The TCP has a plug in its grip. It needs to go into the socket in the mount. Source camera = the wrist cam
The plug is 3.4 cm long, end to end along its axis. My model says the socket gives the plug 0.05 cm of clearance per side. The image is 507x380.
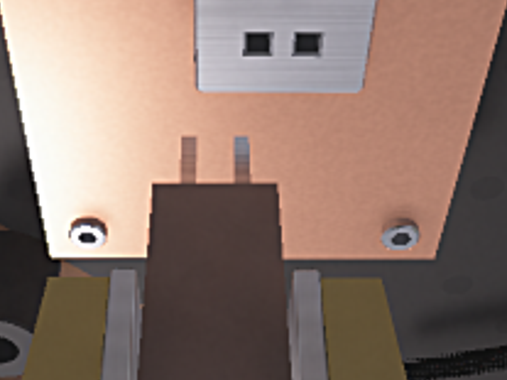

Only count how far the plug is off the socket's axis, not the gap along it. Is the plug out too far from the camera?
Yes

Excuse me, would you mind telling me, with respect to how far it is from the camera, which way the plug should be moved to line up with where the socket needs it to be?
Nearer the camera

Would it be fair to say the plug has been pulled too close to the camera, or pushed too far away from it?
pushed

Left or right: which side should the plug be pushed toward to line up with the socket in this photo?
right

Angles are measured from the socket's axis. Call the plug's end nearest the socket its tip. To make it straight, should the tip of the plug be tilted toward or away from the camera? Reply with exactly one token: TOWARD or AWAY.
TOWARD
